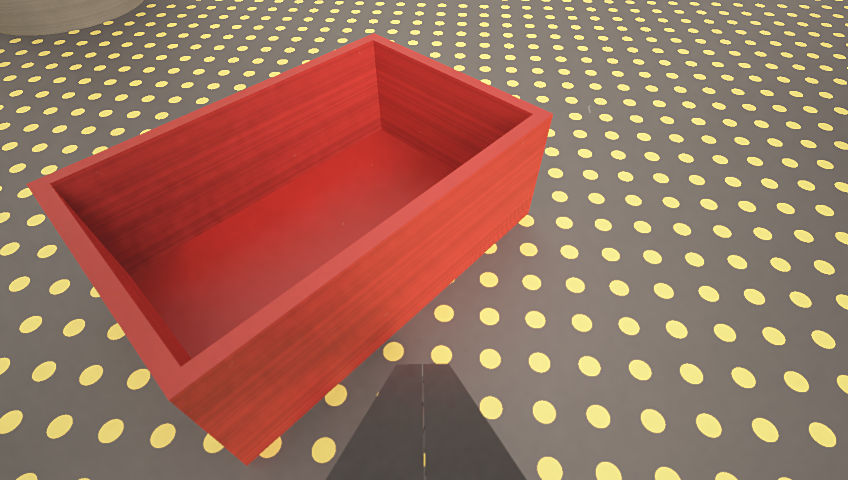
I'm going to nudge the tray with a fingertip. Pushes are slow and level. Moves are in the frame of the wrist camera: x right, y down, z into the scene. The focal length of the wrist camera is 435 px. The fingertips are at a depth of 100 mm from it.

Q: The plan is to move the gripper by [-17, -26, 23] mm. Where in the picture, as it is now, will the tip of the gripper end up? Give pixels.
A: [361, 259]

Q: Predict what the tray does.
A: It slides along with almost no turn.
